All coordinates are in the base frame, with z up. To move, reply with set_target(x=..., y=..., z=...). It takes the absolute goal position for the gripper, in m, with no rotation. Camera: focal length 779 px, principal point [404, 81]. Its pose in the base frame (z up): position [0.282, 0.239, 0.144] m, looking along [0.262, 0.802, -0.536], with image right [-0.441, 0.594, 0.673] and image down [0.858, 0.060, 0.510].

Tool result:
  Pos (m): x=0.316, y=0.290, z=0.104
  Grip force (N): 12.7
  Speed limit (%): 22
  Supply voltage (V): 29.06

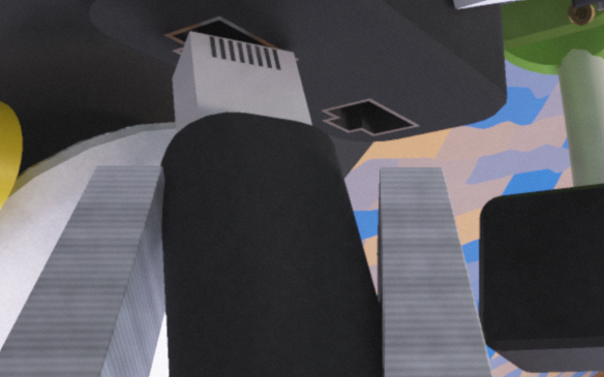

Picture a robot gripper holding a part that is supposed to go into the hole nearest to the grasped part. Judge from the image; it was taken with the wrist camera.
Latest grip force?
12.7 N
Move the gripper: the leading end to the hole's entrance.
set_target(x=0.315, y=0.290, z=0.103)
